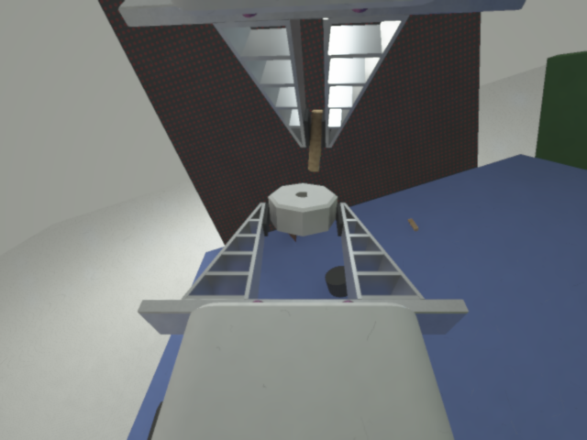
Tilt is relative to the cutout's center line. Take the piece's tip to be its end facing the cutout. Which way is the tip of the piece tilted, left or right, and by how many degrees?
Left, 3 degrees

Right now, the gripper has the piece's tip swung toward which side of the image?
Left

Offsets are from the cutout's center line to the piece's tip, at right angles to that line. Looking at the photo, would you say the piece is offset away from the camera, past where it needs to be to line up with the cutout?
Yes

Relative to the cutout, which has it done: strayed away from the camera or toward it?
away

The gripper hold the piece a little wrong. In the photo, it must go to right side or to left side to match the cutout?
Left side

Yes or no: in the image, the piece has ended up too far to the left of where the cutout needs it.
No
